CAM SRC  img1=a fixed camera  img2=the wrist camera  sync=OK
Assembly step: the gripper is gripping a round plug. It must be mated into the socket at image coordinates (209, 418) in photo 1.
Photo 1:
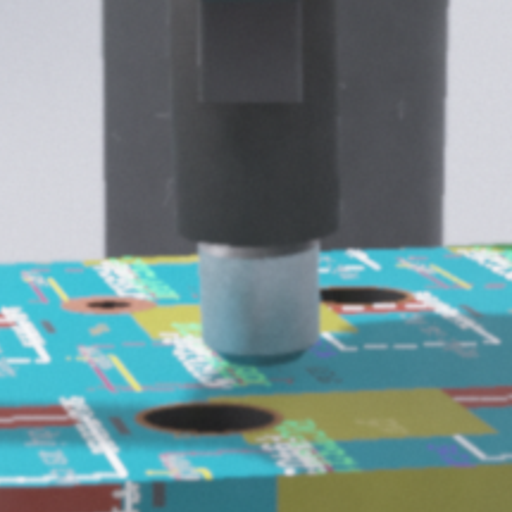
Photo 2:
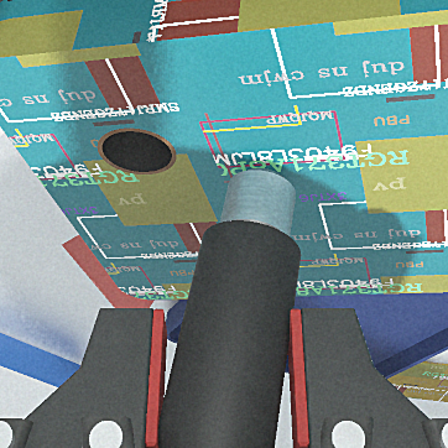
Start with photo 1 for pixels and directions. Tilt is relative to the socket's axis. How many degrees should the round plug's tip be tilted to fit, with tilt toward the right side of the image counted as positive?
-2°

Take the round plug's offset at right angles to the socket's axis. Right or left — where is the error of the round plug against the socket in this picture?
Right

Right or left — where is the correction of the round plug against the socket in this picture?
Left

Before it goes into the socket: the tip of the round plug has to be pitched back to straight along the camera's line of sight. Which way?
Toward the lens

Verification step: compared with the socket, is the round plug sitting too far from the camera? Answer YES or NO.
YES

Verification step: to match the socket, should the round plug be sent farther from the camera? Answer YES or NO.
NO
